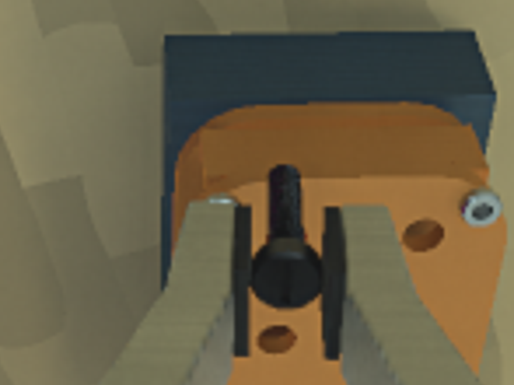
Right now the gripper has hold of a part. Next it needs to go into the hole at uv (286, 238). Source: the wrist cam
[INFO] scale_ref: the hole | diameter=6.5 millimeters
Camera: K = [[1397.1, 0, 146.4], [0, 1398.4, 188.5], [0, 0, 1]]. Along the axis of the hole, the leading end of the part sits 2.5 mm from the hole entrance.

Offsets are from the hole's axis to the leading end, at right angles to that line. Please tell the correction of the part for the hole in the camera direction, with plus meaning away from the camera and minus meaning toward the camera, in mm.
+13.6 mm
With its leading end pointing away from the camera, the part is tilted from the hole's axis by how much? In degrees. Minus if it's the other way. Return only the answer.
7
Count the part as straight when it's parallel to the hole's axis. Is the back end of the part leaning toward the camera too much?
Yes
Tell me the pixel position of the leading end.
(283, 177)
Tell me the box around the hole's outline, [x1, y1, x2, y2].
[265, 222, 307, 255]
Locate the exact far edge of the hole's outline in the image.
(289, 254)
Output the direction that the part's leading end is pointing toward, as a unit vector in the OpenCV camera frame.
[0.07, -0.53, 0.84]
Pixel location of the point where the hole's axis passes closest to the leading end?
(288, 249)
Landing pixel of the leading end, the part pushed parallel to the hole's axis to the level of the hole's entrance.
(281, 167)
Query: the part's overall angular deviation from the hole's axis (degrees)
9
